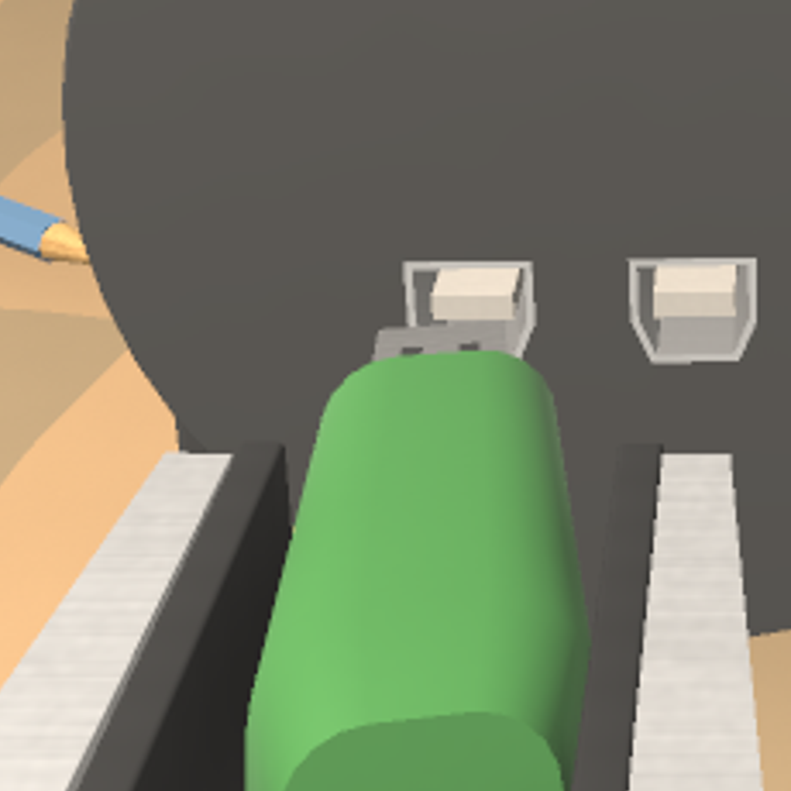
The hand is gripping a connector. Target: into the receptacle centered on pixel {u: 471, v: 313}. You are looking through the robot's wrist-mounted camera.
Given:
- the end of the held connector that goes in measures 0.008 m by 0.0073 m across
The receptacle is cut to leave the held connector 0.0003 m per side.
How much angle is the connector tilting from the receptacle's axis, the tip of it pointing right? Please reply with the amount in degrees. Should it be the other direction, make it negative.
-4.5
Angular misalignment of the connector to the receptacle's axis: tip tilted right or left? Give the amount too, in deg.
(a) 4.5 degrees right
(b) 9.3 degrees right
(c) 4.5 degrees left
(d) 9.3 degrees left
c
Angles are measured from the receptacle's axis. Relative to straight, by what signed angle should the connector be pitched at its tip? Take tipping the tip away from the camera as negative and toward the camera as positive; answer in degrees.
+20.0°
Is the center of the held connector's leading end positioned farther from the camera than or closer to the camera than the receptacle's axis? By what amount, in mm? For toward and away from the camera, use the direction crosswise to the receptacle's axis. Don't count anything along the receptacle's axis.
9.3 mm closer
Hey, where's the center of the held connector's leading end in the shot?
[442, 380]
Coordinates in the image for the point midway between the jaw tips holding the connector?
[460, 581]
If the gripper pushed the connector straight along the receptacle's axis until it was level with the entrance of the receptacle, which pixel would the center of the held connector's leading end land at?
[495, 210]
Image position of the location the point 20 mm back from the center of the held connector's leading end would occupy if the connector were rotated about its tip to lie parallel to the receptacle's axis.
[372, 611]
